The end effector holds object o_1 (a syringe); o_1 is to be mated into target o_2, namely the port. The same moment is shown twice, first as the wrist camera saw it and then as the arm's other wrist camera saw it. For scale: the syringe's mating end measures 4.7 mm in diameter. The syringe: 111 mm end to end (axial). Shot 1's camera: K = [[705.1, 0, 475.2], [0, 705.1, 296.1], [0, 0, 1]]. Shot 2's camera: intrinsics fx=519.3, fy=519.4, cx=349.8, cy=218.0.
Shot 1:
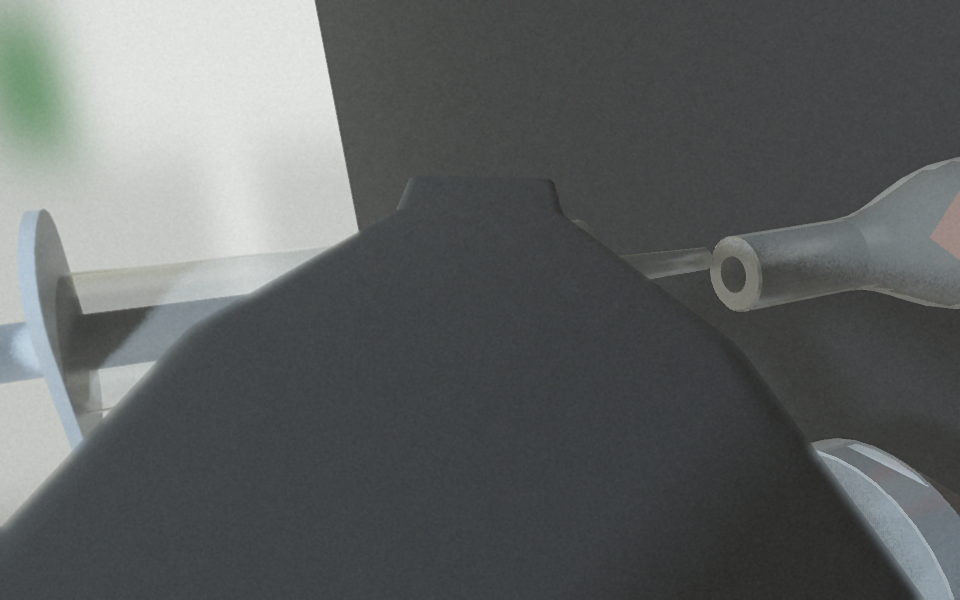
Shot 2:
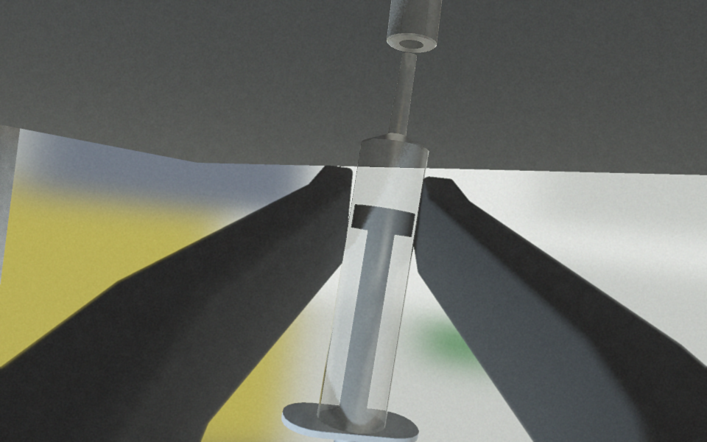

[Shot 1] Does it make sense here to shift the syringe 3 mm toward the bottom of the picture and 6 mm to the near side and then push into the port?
No. Tilt the syringe's tail end 2° to the far side, pivoting on its leading end. Then make that move, and guide it straight in.
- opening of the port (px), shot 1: [733, 274]
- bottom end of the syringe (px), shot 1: [704, 258]
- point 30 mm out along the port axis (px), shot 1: [566, 304]
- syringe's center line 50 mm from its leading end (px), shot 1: [421, 296]
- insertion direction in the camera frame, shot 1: [0.94, -0.16, 0.31]
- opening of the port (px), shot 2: [411, 44]
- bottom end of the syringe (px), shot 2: [409, 55]
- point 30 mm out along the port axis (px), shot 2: [396, 165]
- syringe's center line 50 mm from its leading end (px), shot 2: [378, 246]
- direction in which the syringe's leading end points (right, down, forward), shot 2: [0.16, -0.99, 0.03]
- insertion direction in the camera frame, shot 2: [0.12, -0.99, 0.01]
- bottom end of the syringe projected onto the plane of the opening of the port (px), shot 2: [409, 53]
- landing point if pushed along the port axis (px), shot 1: [707, 258]
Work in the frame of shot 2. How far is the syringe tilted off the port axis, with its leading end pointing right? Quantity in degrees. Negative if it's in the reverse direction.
2
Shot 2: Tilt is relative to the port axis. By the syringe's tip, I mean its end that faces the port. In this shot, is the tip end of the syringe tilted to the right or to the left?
It's tilted to the right.
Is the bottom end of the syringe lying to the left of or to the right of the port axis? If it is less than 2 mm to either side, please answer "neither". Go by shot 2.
neither
